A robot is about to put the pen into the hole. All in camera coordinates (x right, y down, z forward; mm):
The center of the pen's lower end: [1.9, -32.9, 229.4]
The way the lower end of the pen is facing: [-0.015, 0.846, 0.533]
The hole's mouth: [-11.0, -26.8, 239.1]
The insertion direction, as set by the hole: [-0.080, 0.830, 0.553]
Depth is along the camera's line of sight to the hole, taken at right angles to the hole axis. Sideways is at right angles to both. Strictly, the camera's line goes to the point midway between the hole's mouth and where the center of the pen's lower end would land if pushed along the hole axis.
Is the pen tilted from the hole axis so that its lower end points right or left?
right
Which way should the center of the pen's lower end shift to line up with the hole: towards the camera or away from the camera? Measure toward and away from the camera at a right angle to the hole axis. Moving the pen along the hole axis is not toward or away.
away
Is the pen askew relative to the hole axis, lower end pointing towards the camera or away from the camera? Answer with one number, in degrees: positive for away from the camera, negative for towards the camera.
-1
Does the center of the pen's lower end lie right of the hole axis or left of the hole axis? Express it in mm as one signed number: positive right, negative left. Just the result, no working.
12.1
